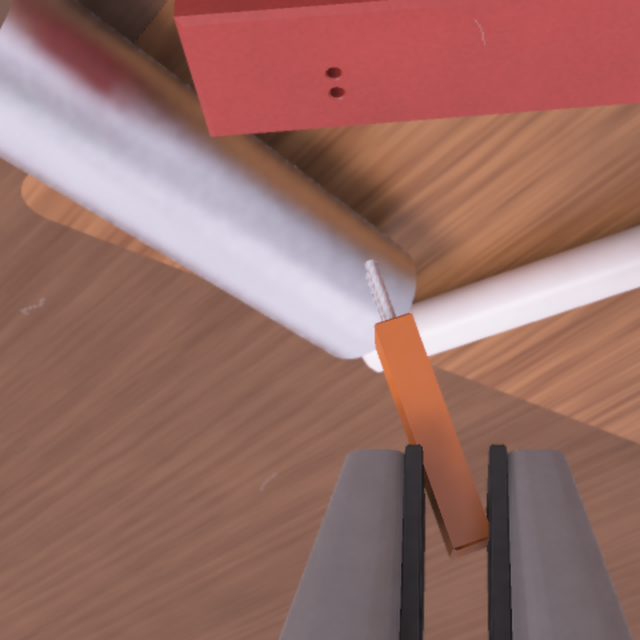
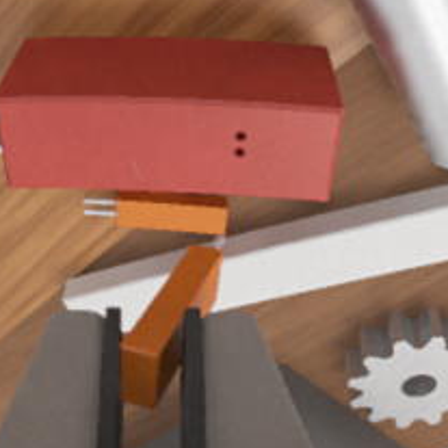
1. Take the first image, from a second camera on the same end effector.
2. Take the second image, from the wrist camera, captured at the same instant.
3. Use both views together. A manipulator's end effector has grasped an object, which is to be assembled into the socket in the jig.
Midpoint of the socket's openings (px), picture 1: (335, 83)
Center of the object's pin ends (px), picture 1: (370, 267)
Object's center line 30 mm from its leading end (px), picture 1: (456, 507)
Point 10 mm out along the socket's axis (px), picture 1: (338, 142)
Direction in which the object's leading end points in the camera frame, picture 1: [-0.34, -0.91, 0.24]
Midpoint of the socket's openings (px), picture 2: (239, 144)
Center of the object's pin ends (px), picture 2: (220, 248)
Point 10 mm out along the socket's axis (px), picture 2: (240, 176)
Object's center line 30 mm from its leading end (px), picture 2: (152, 355)
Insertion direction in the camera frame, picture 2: [0.11, -0.76, 0.64]
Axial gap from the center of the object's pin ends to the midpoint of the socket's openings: 29.5 mm
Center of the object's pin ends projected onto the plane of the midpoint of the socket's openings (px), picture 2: (222, 142)
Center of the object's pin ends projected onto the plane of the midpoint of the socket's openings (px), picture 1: (360, 83)
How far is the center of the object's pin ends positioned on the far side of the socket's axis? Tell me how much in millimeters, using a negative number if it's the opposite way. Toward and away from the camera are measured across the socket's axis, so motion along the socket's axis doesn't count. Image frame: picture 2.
-0.4
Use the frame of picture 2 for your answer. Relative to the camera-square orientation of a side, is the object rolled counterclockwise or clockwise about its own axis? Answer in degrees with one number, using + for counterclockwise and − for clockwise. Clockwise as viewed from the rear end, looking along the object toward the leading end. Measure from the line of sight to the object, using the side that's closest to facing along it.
22
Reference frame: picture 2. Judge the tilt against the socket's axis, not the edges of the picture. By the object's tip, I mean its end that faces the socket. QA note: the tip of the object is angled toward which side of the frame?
Right
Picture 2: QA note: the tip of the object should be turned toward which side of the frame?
Left
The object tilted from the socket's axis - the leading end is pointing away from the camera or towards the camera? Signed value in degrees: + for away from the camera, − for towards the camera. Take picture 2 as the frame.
16
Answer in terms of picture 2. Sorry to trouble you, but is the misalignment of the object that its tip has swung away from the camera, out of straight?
Yes
